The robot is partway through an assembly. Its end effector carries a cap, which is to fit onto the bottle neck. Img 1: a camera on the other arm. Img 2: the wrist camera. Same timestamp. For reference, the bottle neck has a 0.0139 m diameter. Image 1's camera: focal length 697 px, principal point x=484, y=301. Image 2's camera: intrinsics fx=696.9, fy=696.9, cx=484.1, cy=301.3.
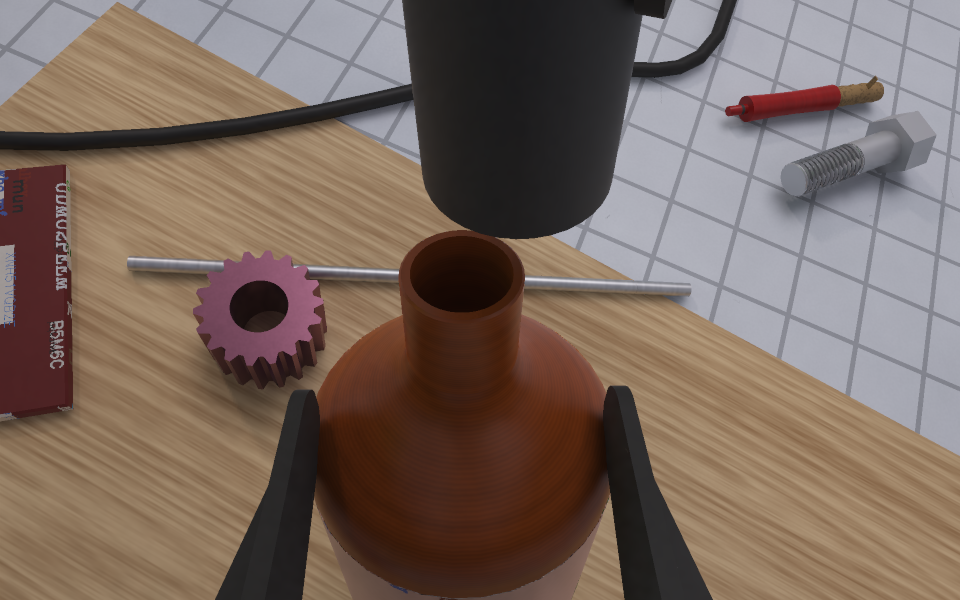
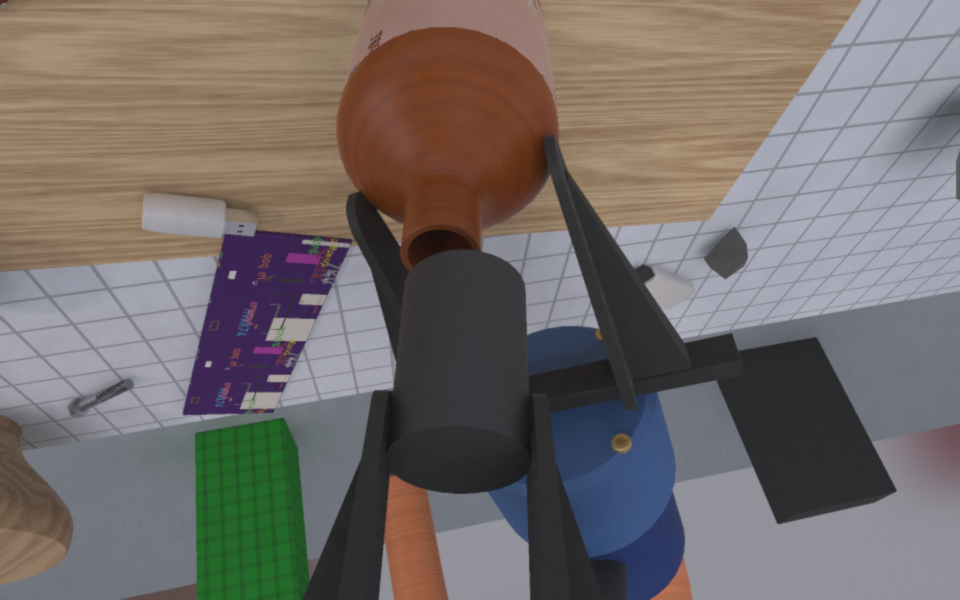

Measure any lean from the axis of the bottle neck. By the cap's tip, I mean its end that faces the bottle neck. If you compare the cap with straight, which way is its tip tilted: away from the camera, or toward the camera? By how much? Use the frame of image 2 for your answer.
Toward the camera, 4 degrees
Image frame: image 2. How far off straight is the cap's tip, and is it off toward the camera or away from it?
4°, toward the camera
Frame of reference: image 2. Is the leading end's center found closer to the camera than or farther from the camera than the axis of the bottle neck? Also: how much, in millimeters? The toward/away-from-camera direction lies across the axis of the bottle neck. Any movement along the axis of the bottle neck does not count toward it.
closer, 4 mm
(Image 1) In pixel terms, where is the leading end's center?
x=517, y=170
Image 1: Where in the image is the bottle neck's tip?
x=461, y=272
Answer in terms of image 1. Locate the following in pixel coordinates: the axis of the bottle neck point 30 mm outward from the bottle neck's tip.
x=460, y=8
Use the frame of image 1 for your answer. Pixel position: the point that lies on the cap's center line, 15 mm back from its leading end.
x=521, y=32
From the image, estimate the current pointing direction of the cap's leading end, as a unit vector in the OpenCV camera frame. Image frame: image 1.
[0.01, 0.59, 0.81]
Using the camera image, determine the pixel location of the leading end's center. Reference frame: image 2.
x=465, y=290
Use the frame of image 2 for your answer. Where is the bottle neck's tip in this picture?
x=440, y=255
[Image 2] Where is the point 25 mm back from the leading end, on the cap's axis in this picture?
x=459, y=434
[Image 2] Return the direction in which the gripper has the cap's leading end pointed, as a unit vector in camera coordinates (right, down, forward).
[0.01, -0.77, 0.64]
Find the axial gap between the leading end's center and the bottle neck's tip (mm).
12 mm
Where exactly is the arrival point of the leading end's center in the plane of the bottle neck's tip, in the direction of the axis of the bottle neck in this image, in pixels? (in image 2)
x=466, y=237
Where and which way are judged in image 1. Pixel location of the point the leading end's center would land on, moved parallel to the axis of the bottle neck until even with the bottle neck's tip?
x=510, y=257
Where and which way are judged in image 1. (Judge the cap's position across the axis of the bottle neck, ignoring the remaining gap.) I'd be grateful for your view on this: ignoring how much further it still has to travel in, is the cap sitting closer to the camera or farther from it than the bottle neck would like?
farther
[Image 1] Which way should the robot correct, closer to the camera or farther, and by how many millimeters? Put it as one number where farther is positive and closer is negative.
-3 mm
